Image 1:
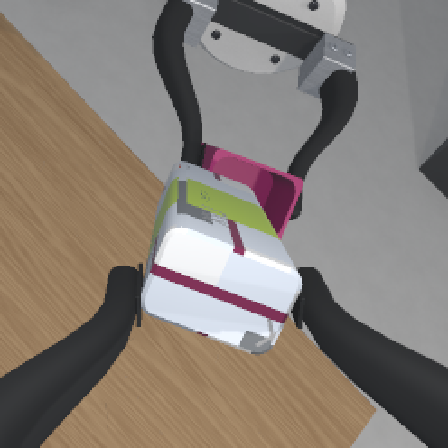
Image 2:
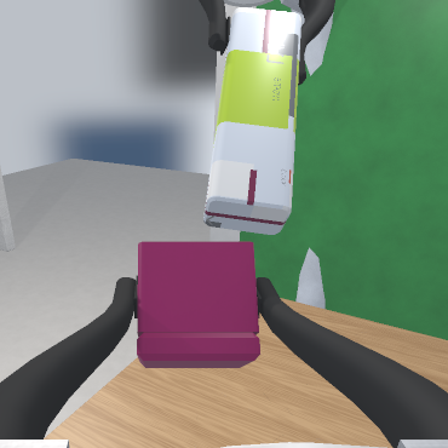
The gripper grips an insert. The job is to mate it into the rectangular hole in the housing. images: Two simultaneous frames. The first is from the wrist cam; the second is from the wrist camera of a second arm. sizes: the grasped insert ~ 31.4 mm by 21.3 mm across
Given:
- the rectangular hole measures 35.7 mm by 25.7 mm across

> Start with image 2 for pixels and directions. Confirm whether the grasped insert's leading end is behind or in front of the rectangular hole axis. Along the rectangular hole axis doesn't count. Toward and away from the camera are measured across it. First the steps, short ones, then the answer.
Image 2: tip at (245, 218), rectangular hole at (192, 256)
Image 1: tip at (204, 200), rectangular hole at (248, 198)
Let g be the gap along the axis, d the offset away from image 2's camera, and s the offset to the right in image 2
s ≈ 19.9 mm
In image 2 it looks 14.0 mm out along the axis: 0.94 g - 0.34 d + 0.02 s = 14.0
In image 1 it looks 8.1 mm across the axis (down is positive): 1.0 d - 0.01 s = 8.1
Solving: g = 17.5 mm, d = 8.3 mm
Final answer: behind
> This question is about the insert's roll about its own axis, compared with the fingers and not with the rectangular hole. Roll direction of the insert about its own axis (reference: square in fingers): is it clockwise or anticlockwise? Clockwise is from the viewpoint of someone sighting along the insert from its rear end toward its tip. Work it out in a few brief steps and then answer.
Across its tip, its midline runs from (207, 213) to (283, 223)
Square in the fingers, that would run from (211, 206) to (277, 230)
So it's rolled about 21° clockwise
Final answer: clockwise
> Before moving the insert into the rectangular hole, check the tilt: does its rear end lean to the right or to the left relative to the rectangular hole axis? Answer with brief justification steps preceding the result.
Tip at (245, 218)
50 mm back along its center line: (254, 118)
If it were straight, that would be at (238, 108)
The difference has a component of 16.9 px to the right
At about 2.42 px/mm, that's 16.9 / 2.42 = 7.0 mm
Its rear end leans asin(7.0 / 50) = 8° that way, so its tip points to the left
Final answer: right
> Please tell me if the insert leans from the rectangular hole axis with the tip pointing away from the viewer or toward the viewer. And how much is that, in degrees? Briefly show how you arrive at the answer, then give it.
Tip at (245, 218)
50 mm back along its center line: (254, 118)
If it were straight, that would be at (238, 108)
The difference has a component of 9.4 px away from the viewer
At about 1.55 px/mm, that's 9.4 / 1.55 = 6.1 mm
Its rear end leans asin(6.1 / 50) = 7° that way, so its tip points toward the viewer
Final answer: toward, 7 degrees
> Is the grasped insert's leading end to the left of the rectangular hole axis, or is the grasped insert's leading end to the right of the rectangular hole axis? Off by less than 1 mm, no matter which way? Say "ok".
right
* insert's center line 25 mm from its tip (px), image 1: (207, 215)
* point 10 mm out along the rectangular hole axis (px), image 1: (255, 202)
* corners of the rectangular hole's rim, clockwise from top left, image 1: (219, 152), (300, 182), (275, 242), (195, 214)
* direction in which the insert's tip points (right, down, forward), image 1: [0.06, -0.31, 0.95]
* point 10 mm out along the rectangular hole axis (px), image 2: (192, 231)
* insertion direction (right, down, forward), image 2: [0.00, 0.96, -0.27]
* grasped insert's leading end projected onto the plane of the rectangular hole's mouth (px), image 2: (247, 261)
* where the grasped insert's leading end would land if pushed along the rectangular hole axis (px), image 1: (195, 193)
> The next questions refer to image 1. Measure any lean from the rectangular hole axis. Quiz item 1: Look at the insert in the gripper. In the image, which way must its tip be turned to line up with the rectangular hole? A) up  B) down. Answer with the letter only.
B
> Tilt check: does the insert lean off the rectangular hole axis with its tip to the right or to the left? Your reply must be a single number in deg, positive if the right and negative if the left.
+10
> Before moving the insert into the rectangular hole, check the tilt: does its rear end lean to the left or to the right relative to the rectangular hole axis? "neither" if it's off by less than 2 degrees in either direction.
left
